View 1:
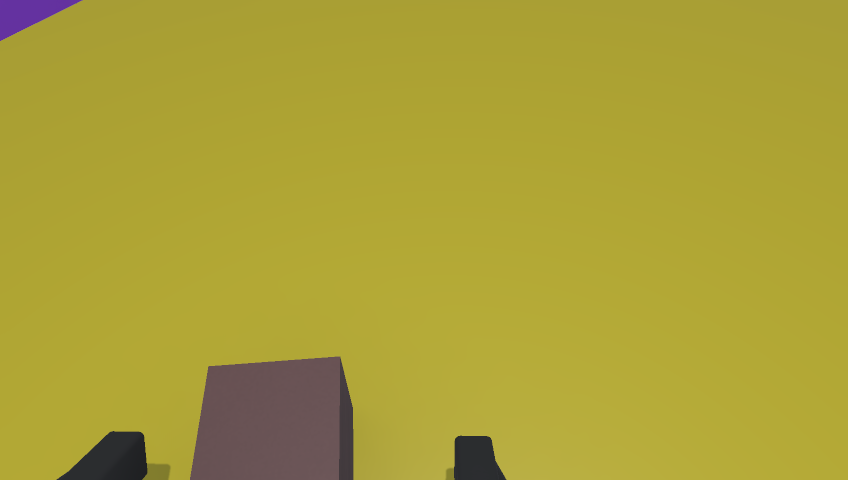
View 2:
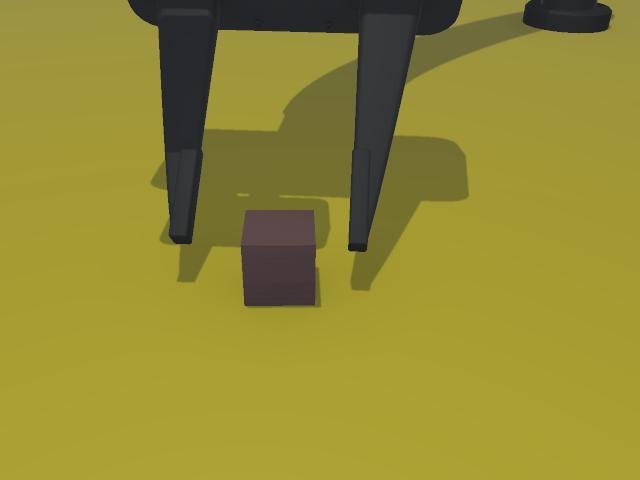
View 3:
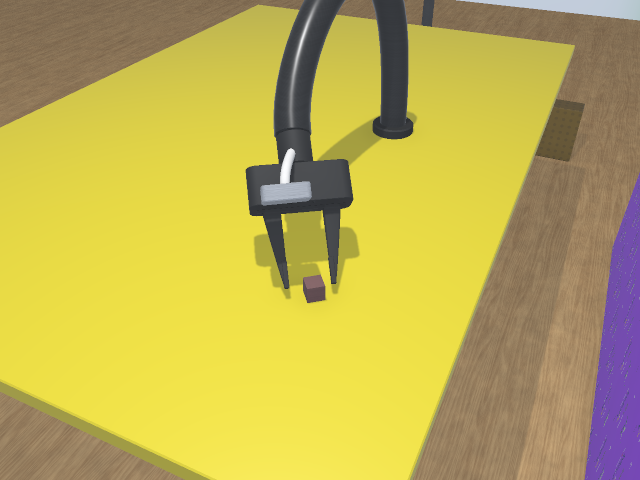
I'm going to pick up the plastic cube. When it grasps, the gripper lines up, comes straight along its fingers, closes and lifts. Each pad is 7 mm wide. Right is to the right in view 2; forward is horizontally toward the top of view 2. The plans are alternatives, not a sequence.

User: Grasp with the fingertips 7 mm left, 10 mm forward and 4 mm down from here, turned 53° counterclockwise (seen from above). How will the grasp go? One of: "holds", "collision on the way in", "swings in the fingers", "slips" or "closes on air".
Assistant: slips

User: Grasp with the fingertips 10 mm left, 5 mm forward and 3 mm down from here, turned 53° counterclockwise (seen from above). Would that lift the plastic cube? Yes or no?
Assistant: No

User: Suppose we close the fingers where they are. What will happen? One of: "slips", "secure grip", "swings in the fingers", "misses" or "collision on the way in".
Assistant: secure grip

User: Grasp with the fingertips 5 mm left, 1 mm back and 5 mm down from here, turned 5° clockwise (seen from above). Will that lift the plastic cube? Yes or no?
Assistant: Yes

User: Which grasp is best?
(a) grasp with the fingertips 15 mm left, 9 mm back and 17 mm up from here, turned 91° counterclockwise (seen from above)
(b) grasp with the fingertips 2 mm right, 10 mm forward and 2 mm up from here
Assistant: (b)

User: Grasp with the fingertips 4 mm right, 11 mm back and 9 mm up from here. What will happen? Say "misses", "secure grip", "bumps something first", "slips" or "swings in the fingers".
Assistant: secure grip
